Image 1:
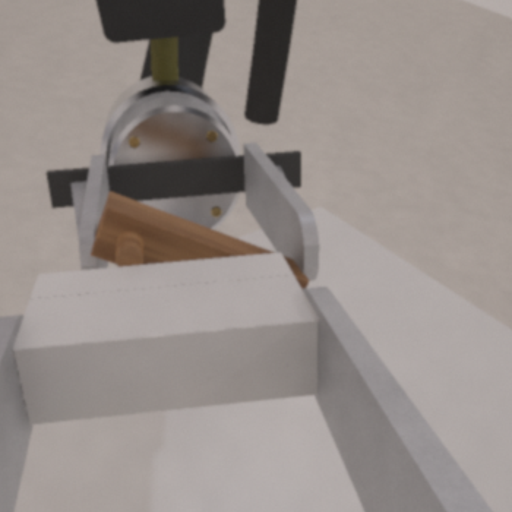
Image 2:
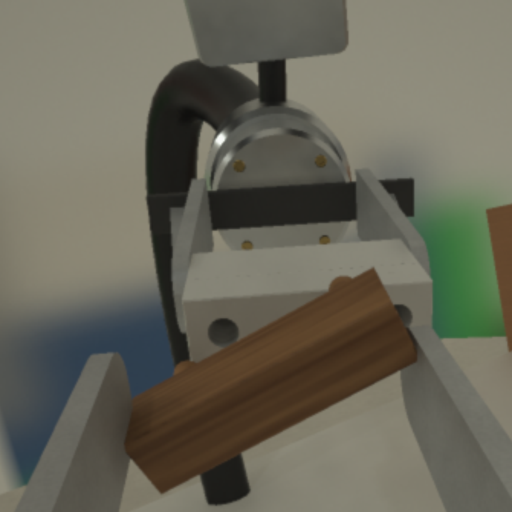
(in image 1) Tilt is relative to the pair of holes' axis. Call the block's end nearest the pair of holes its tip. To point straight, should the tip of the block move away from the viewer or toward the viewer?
away
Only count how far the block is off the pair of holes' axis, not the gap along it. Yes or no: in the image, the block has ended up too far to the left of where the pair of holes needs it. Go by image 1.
No
